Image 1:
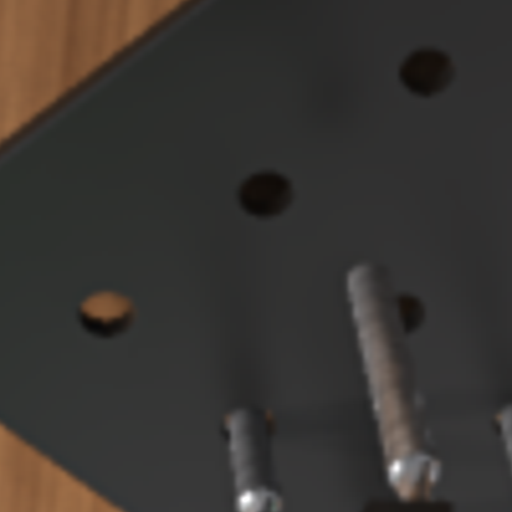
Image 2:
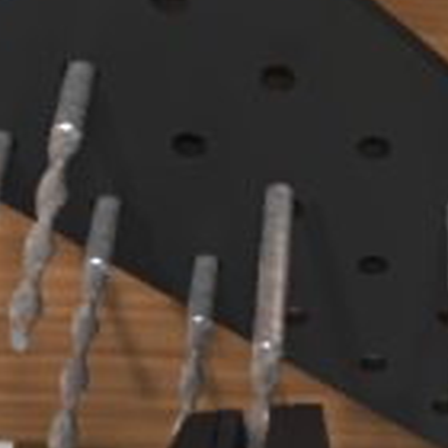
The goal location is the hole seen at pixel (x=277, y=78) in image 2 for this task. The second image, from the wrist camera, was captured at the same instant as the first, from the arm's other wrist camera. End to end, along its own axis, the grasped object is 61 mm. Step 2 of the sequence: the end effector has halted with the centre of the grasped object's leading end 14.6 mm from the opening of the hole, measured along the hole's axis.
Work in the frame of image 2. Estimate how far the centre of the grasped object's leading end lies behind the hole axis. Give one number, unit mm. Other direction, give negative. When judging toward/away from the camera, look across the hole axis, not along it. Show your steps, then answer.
Image 2: leading end at x=279, y=191, hole at x=277, y=78
Image 1: leading end at x=369, y=277, hole at x=266, y=194
Let g be the gap along the axis, d the offset away from image 2's camera, and s the offset to the right in image 2
s ≈ 1.4 mm
In image 2 it looks 14.9 mm out along the axis: 0.66 g + 0.75 d = 14.9
In image 1 it looks 7.2 mm across the axis (right is positive): 0.95 d + 0.3 s = 7.2
Solving: g = 14.5 mm, d = 7.1 mm
=> 7.1
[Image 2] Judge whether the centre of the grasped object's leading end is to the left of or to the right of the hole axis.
right
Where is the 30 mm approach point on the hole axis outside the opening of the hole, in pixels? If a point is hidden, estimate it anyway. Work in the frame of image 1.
x=300, y=391
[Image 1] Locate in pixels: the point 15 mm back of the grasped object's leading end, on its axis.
x=392, y=380
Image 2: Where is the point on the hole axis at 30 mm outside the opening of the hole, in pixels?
x=264, y=240
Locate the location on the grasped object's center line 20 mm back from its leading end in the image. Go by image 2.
x=271, y=306
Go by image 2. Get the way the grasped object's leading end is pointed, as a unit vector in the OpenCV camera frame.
[-0.09, -0.74, 0.66]
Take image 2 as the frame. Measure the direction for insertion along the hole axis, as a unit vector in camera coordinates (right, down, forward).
[-0.09, -0.74, 0.66]
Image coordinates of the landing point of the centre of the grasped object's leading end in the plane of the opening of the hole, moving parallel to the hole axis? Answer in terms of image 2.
x=285, y=117
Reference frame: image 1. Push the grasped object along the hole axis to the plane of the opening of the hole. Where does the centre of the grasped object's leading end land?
x=348, y=189
